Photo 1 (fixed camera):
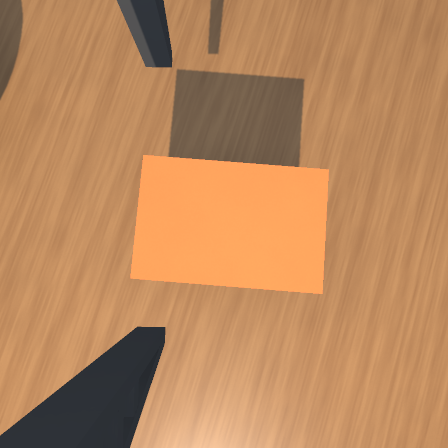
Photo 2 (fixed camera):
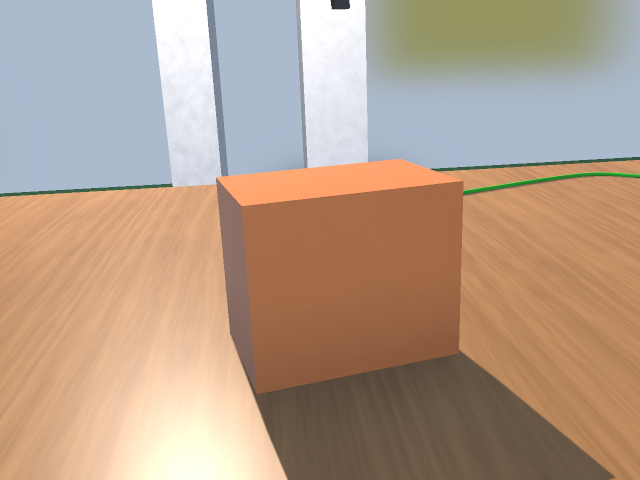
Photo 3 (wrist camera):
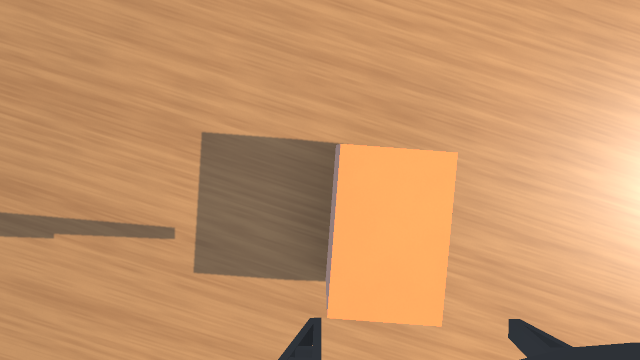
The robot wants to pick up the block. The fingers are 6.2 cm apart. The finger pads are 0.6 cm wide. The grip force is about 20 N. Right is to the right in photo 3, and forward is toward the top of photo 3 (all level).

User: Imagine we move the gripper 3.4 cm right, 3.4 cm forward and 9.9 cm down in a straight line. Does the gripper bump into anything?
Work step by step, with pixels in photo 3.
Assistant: Path of the gripper's tip: [414, 327] to [443, 196]
Height above the table: 13.1 cm to 3.2 cm
After 7.0 cm, a finger hits the block at [368, 223].
Answer: Yes
